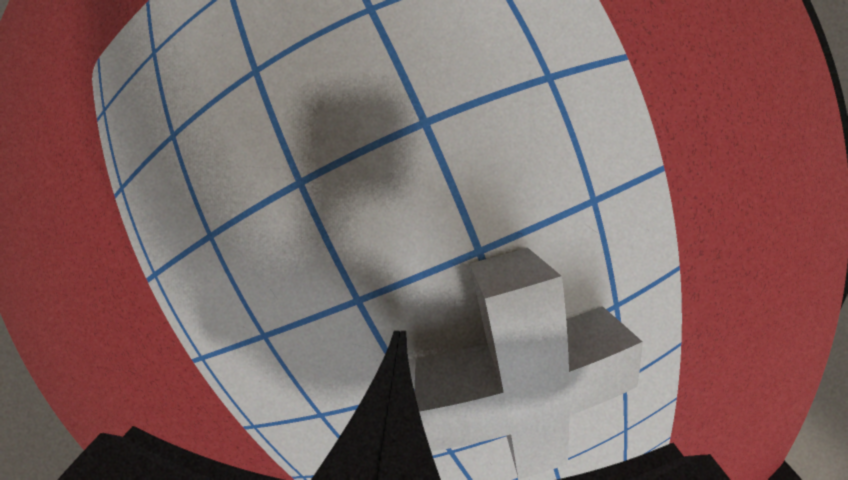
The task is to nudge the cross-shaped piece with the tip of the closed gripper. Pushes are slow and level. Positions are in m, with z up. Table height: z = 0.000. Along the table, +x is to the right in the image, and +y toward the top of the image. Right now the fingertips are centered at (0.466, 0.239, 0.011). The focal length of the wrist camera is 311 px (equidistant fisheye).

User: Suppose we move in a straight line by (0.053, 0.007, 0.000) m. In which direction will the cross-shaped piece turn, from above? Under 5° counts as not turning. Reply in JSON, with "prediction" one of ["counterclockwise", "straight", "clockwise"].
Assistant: {"prediction": "clockwise"}
